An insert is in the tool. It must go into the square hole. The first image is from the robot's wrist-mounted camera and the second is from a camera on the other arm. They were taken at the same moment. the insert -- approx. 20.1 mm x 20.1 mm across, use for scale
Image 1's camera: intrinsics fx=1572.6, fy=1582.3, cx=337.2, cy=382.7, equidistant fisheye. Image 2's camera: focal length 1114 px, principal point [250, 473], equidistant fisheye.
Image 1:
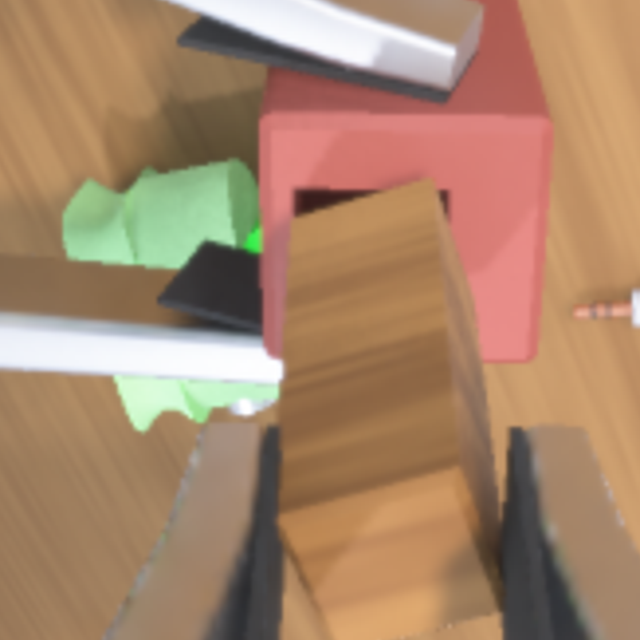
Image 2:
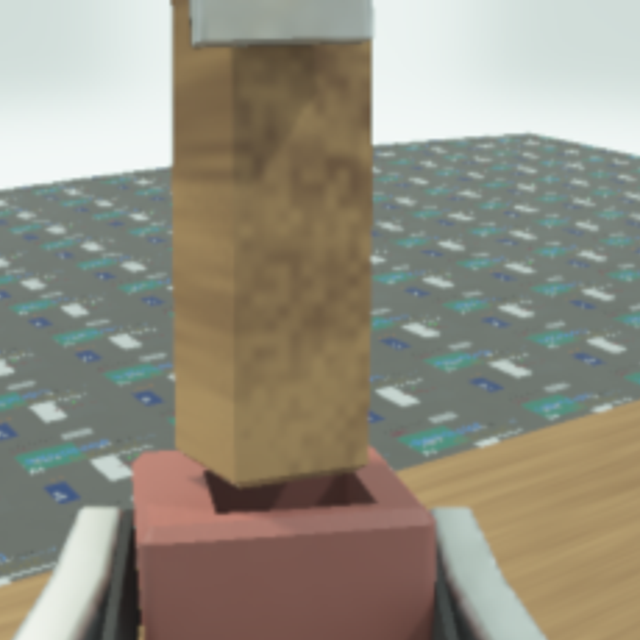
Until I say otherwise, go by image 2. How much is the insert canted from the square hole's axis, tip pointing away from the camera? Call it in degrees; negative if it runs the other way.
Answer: -1

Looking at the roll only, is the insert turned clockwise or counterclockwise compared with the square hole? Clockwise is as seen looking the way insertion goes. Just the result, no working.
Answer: Counterclockwise

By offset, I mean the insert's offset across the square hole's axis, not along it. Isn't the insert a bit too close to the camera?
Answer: No

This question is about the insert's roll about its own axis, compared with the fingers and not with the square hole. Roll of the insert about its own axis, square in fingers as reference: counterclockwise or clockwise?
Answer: Counterclockwise
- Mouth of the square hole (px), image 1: [370, 259]
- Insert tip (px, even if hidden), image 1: [384, 255]
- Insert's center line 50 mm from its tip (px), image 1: [391, 474]
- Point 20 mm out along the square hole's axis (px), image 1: [371, 330]
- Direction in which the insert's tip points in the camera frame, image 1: [0.01, -0.55, 0.83]
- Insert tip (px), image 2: [269, 464]
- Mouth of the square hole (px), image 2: [285, 485]
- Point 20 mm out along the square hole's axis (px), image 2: [282, 344]
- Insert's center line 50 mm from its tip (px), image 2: [268, 103]
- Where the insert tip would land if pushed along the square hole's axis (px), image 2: [269, 483]
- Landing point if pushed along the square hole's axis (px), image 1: [383, 246]
